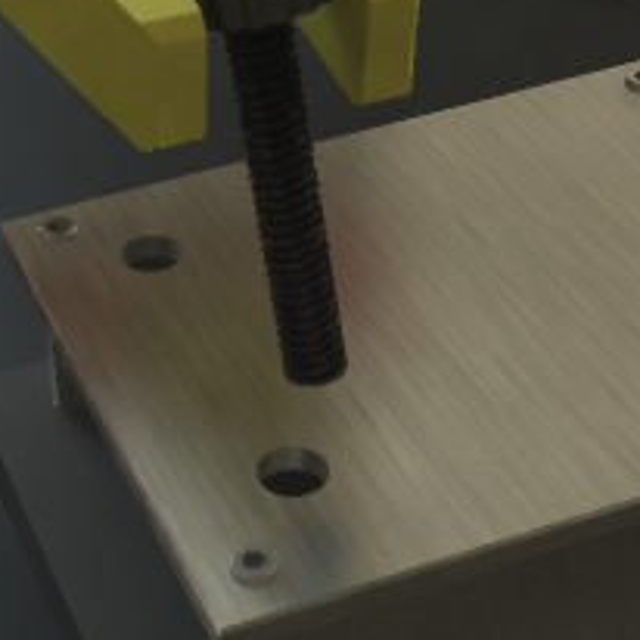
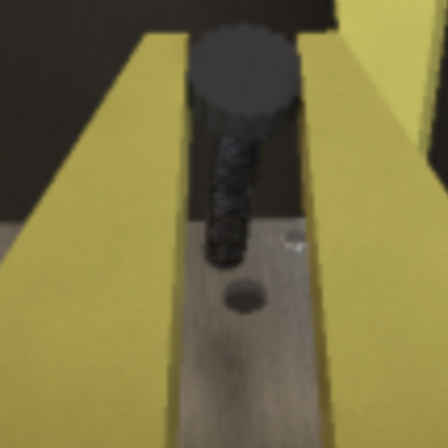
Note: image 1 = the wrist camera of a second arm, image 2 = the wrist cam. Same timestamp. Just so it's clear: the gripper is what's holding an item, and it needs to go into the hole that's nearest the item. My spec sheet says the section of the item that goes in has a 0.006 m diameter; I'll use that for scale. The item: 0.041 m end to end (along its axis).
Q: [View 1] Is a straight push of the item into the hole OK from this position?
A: Not yet. Swing the item's top 7° right and 7° toward the camera, pivoting on its tip. Shift the item 2.3 mm left and 1.9 mm toward the camera. Then guide it straight in.
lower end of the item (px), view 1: (316, 370)
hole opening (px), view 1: (292, 471)
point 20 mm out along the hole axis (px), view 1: (287, 298)
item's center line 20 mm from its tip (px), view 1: (282, 174)
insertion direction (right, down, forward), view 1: [0.07, 0.85, 0.52]
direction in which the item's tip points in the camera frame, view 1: [0.19, 0.90, 0.40]
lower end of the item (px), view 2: (224, 254)
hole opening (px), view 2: (245, 296)
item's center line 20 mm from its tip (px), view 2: (233, 173)
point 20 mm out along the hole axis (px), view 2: (244, 203)
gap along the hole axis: 10.4 mm
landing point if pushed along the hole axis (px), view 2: (225, 300)
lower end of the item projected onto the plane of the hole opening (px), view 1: (317, 457)
